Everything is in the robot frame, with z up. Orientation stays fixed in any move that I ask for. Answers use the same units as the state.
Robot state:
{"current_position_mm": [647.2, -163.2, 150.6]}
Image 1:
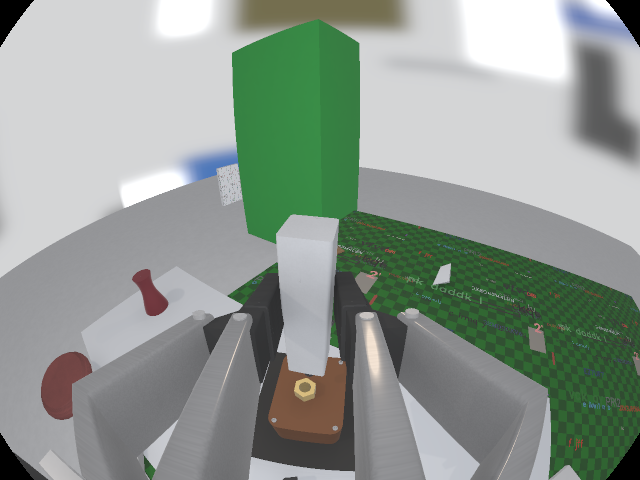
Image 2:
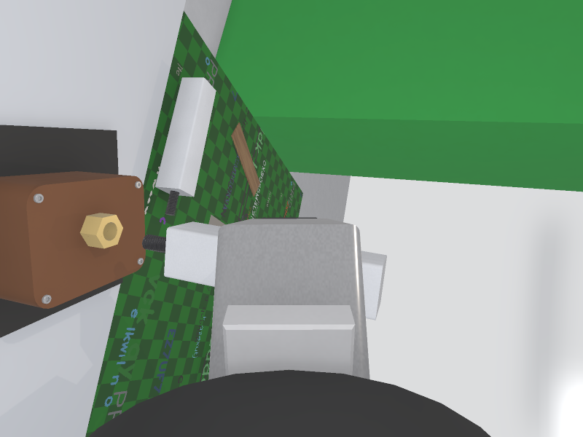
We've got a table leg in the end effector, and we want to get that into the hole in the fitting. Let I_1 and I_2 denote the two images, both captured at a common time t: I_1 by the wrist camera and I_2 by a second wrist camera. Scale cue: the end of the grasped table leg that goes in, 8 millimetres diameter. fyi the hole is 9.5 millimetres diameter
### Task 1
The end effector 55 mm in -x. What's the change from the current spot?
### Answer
[-55.0, 0.0, 0.0]
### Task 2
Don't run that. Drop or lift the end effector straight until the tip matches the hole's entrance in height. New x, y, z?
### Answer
[647.2, -163.2, 131.7]
